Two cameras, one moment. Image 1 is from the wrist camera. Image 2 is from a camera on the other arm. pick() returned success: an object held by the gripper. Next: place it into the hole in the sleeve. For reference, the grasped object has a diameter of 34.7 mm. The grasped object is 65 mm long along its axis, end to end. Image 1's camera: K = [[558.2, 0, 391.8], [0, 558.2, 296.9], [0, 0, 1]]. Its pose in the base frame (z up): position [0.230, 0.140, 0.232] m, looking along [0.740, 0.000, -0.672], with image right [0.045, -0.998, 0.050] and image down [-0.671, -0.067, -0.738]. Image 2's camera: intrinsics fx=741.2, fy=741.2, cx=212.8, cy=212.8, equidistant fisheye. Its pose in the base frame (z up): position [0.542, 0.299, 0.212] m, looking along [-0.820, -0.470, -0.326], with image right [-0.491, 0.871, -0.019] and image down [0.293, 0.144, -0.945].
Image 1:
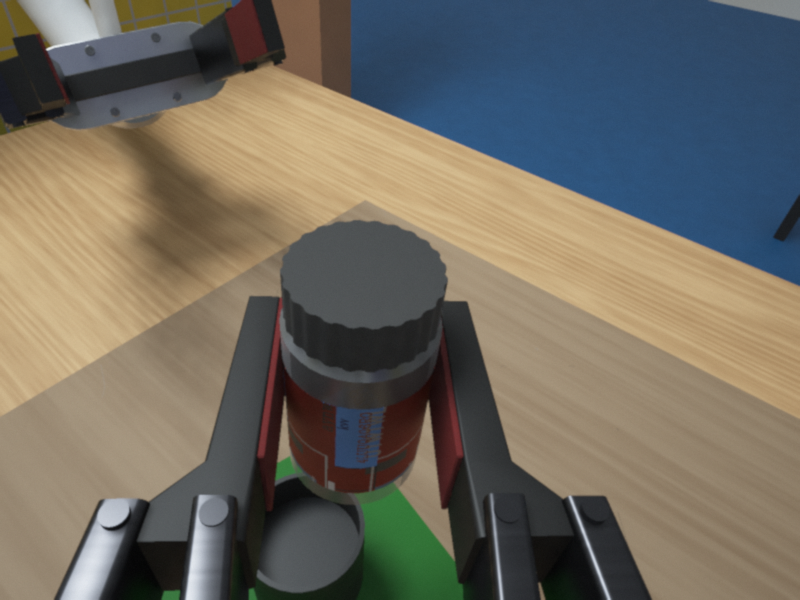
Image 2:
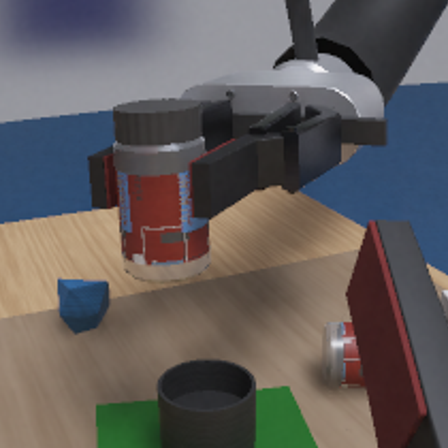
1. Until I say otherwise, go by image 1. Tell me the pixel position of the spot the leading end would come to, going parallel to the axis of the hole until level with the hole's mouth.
(353, 530)
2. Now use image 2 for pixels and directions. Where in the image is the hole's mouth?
(206, 383)
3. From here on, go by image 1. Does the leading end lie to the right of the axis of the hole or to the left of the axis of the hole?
right
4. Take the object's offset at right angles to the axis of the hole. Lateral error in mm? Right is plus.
16.4 mm
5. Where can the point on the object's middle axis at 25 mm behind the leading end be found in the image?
(357, 393)
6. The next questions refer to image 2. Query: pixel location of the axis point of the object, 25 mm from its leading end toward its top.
(163, 208)
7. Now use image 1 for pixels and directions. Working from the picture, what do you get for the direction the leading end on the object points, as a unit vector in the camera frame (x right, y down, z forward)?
[-0.08, 0.73, 0.68]
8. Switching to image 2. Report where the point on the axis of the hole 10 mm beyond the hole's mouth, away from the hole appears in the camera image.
(205, 363)
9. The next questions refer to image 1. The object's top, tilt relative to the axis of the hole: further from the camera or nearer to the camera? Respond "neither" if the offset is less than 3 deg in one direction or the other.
neither
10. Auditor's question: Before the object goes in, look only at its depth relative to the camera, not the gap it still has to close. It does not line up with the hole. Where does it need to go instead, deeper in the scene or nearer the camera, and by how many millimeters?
Deeper in the scene, 2.9 mm
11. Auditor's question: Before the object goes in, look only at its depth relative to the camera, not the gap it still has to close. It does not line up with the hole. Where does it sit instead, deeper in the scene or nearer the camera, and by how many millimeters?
Nearer the camera, 2.9 mm
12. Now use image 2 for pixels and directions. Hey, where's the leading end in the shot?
(167, 268)
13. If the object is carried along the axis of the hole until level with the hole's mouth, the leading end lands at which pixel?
(172, 374)
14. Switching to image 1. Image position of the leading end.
(353, 448)
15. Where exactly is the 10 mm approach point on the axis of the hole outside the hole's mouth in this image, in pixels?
(301, 513)
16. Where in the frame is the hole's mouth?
(303, 527)
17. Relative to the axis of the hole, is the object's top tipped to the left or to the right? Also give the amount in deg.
2 deg right
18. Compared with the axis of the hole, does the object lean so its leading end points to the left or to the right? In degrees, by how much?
2 deg left
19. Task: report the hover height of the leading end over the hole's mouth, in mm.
49.3
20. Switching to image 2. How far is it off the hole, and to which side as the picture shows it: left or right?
14.2 mm to the left
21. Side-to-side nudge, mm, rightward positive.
14.2 mm
